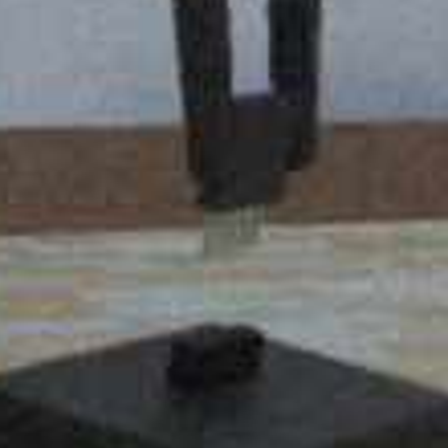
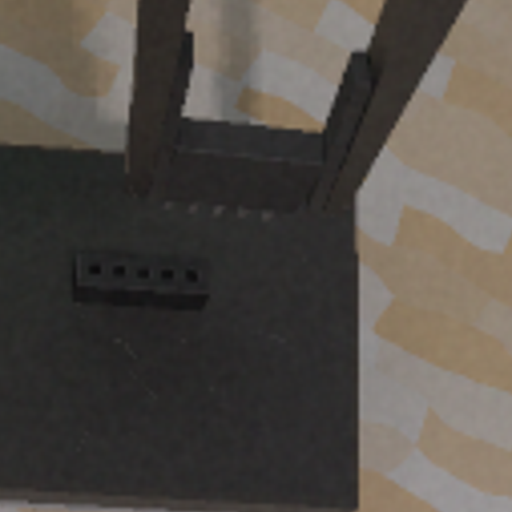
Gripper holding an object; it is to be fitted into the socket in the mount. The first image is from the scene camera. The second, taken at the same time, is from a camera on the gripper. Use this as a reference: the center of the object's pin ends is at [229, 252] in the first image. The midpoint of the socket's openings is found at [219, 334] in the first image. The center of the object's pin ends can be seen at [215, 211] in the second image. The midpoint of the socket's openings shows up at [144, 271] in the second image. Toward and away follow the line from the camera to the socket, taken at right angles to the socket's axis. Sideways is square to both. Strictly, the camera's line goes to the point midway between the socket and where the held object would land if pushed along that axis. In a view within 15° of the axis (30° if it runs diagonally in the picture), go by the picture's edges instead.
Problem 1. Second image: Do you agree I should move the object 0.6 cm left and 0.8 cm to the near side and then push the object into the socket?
Yes. It's already straight, so go ahead.
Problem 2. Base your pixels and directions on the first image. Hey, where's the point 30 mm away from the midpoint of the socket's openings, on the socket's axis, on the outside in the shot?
[246, 152]
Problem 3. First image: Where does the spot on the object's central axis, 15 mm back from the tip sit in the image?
[245, 163]
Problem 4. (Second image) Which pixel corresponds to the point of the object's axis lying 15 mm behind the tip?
[235, 173]
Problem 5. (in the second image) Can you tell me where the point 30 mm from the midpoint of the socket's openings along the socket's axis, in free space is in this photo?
[173, 192]
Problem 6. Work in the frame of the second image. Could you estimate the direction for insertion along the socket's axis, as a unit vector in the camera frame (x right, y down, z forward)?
[-0.02, 0.18, 0.98]
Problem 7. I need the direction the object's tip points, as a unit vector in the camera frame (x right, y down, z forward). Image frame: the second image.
[-0.03, 0.14, 0.99]
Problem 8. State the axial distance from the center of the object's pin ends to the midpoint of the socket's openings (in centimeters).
1.1 cm
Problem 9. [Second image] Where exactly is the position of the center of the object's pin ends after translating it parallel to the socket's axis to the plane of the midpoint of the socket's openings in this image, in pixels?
[203, 239]
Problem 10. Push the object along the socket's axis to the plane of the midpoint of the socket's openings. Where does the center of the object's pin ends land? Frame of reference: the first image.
[219, 318]
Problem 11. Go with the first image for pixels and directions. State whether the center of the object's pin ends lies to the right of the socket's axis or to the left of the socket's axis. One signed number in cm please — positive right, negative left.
0.0
